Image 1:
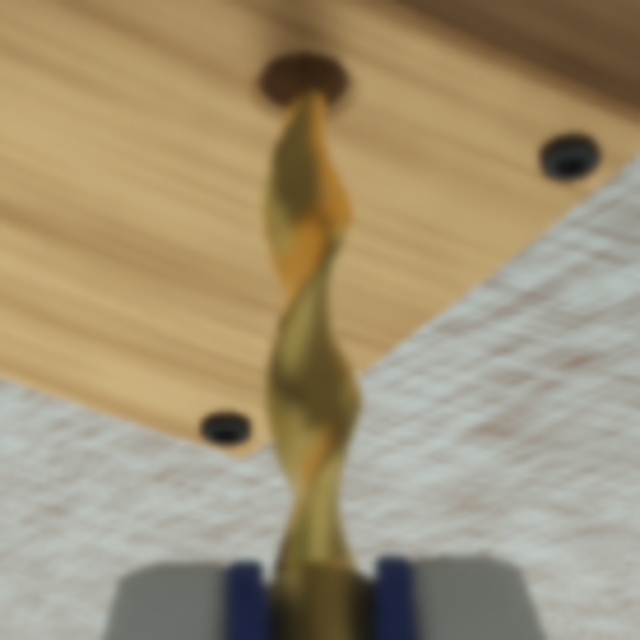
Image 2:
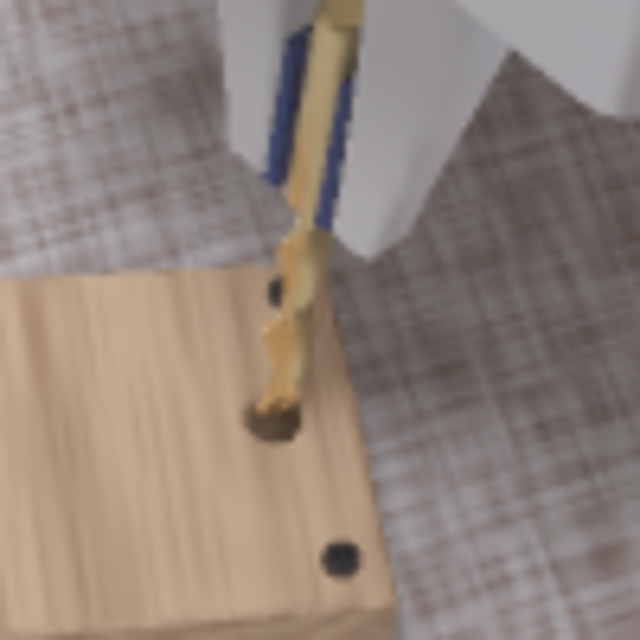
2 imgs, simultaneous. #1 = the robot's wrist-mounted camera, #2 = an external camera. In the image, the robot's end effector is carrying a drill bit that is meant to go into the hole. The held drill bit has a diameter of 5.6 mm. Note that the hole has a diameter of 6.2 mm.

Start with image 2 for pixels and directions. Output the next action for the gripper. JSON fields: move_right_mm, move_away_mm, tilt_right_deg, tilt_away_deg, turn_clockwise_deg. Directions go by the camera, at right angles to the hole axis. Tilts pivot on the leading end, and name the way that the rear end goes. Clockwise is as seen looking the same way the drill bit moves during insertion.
{"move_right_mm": -0.1, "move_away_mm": -0.1, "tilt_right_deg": 0, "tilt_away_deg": 0, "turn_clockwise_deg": 0}
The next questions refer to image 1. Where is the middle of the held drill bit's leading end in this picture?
[305, 116]
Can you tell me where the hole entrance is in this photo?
[304, 88]
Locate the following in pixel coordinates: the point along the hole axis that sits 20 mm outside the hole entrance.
[312, 334]
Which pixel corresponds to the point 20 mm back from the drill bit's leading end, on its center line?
[312, 369]
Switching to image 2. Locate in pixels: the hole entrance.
[273, 417]
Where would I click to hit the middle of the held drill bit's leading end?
[277, 401]
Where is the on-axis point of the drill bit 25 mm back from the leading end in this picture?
[303, 253]
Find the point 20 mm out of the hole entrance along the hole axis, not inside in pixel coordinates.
[294, 301]
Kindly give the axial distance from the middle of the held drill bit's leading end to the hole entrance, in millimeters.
2.7 mm
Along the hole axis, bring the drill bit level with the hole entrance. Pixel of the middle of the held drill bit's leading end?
[275, 416]
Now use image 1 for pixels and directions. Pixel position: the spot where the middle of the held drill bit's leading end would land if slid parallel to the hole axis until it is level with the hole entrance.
[304, 87]
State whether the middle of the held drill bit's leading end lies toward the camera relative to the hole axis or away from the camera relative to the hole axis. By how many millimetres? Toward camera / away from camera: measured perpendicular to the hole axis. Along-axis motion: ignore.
Toward, 0.2 mm
